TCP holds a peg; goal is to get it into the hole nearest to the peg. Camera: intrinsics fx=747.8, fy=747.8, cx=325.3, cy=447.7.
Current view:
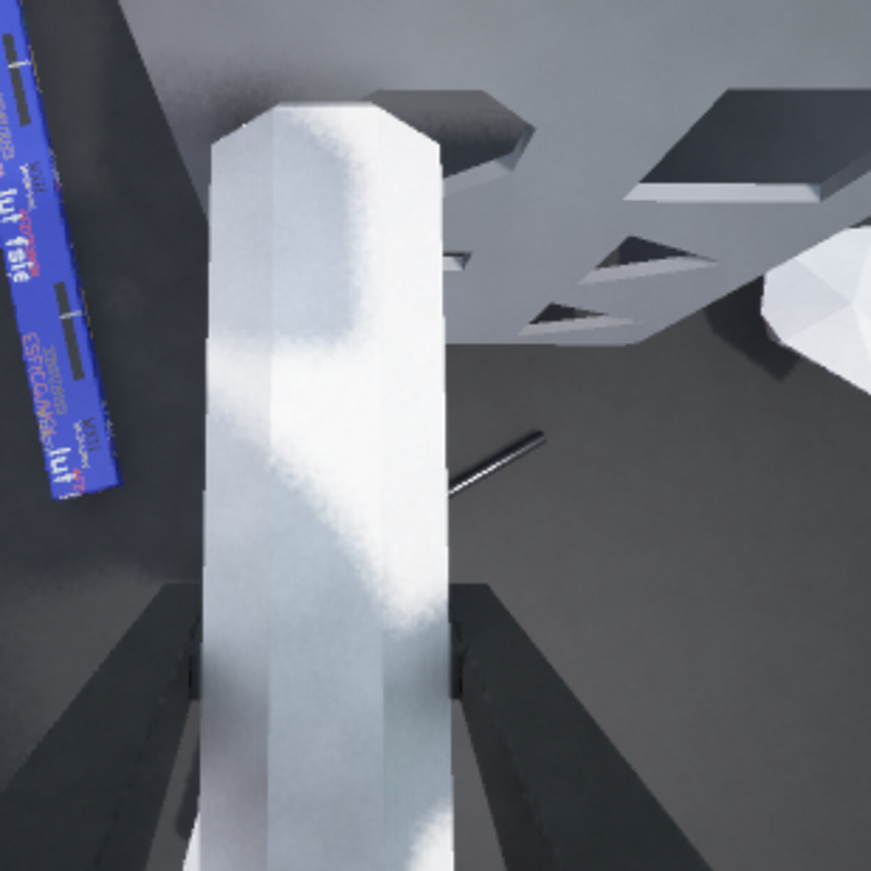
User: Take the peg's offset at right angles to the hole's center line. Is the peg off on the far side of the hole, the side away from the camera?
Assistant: No

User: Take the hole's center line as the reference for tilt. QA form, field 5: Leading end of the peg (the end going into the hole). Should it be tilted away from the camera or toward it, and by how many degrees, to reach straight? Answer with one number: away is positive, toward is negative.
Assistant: -2°

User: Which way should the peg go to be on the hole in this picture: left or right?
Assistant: right

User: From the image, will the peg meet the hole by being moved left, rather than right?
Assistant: No
